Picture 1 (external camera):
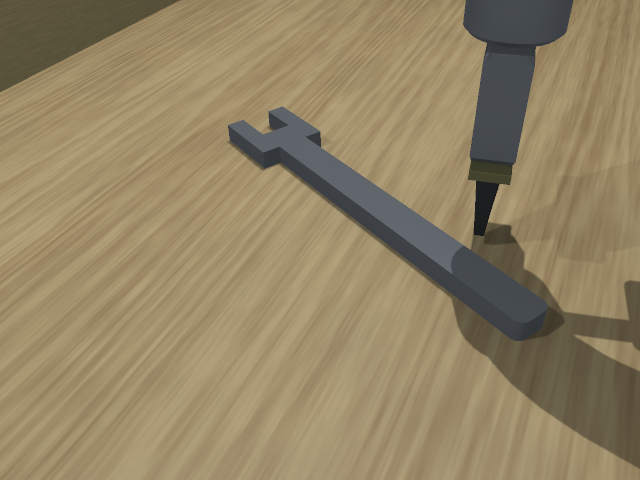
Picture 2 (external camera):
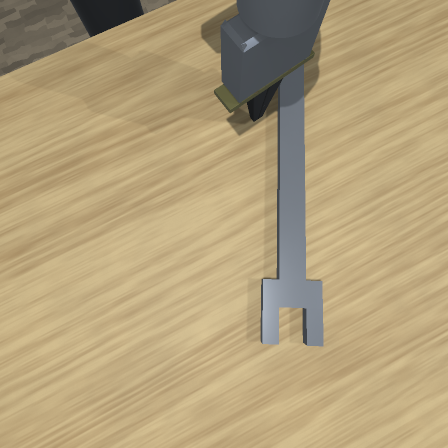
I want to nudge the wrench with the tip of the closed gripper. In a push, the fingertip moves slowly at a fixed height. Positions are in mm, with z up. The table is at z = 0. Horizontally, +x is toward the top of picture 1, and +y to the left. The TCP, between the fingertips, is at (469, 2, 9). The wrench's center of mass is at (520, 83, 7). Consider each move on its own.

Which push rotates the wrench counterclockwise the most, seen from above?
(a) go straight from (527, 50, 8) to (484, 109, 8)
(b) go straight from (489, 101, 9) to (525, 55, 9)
(b)

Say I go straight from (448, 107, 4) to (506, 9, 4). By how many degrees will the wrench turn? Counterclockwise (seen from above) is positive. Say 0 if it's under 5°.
27

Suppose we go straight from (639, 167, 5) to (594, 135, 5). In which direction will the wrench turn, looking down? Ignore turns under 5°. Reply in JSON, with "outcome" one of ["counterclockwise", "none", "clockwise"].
{"outcome": "none"}

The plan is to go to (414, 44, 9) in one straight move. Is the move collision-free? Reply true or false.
false

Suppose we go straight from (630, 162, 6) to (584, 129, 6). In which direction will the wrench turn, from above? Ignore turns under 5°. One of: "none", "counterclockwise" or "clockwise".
none

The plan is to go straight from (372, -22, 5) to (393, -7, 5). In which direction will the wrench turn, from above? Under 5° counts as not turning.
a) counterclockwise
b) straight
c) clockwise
b

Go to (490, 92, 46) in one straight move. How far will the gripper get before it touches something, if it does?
All the way
